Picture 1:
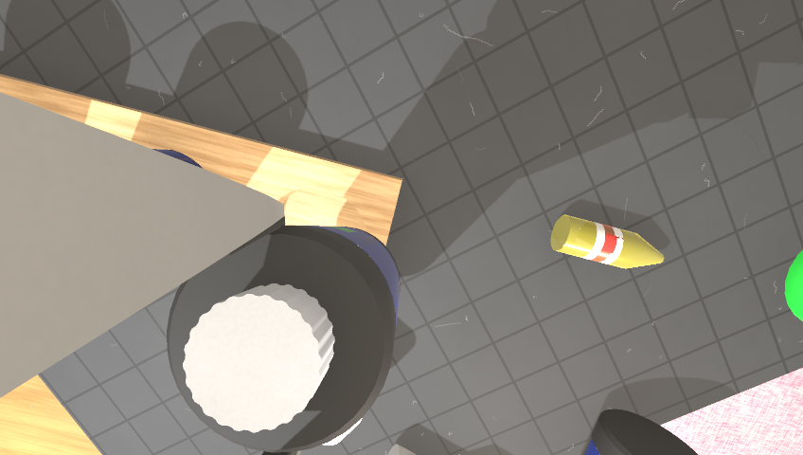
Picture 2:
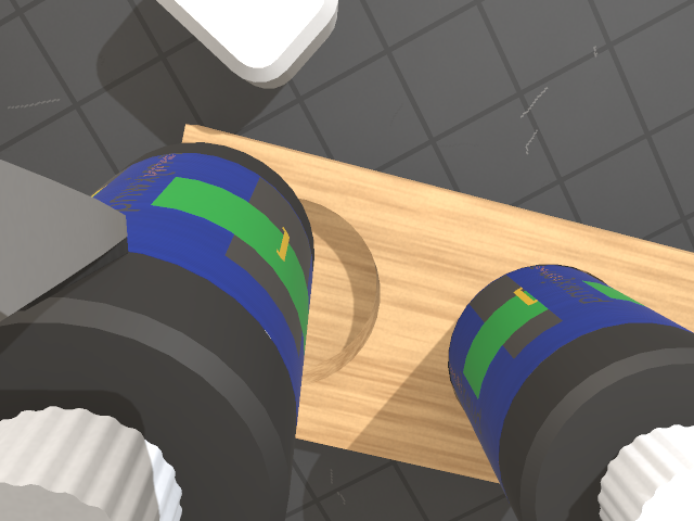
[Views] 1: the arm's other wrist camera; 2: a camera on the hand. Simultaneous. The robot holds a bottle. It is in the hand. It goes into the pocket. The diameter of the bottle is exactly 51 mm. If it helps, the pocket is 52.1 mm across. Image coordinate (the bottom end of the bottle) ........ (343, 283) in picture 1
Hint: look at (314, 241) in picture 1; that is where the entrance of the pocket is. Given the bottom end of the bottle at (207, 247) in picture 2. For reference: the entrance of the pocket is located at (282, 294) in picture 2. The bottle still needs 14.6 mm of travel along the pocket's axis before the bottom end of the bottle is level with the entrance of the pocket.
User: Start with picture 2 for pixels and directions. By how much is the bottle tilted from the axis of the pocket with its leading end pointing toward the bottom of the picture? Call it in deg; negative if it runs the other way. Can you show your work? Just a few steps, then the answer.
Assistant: Leading end at (207, 247)
50 mm back along its center line: (147, 360)
If it were straight, that would be at (148, 303)
The difference has a component of 58.8 px toward the bottom of the picture
At about 5.93 px/mm, that's 58.8 / 5.93 = 9.9 mm
Its rear end leans asin(9.9 / 50) = 11° that way, so its leading end points toward the top of the picture
Answer: -11

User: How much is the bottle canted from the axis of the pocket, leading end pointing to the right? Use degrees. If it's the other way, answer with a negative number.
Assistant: +1

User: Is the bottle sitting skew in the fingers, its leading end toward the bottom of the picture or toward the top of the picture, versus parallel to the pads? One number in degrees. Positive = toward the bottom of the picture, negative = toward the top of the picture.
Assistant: -11

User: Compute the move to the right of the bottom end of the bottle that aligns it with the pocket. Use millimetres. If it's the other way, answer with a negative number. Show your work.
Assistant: Leading end at (207, 247), pocket at (282, 294)
Gap along the axis ≈ 14.6 mm
Pushed straight in, it lands at (217, 237)
Its miss has a component of 62.7 px to the left
Scale that way ≈ 3.83 px/mm
Offset = 62.7 / 3.83 = 16.4 mm
Answer: +16.4

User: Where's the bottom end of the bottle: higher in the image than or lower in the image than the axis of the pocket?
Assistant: Higher

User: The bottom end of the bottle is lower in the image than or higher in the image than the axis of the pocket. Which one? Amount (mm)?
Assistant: Higher, 15.5 mm
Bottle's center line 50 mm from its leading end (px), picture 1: (313, 309)
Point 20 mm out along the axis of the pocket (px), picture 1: (301, 252)
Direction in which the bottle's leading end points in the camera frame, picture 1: [0.01, 0.00, 1.00]
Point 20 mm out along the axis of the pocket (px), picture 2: (276, 316)
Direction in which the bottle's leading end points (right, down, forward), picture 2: [-0.01, -0.39, 0.92]
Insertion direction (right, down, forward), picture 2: [-0.03, -0.20, 0.98]
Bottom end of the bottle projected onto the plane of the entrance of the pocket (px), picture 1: (349, 272)
